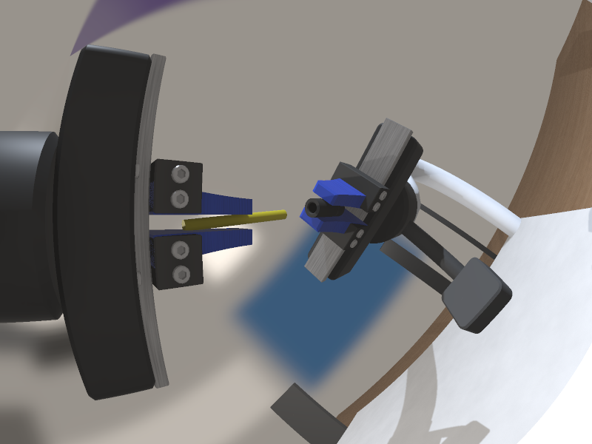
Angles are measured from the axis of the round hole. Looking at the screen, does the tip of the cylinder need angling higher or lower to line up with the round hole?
Lower
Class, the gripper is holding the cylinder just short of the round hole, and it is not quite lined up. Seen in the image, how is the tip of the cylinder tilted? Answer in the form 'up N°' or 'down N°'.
up 3°
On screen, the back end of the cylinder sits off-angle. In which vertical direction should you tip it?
Up
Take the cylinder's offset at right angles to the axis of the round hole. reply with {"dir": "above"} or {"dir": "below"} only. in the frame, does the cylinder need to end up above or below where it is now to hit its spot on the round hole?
{"dir": "above"}
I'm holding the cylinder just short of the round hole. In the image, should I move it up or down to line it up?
up
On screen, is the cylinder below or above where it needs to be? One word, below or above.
below
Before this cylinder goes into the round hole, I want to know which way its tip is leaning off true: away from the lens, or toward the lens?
Toward the lens
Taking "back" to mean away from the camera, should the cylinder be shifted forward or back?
forward
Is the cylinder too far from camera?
Yes
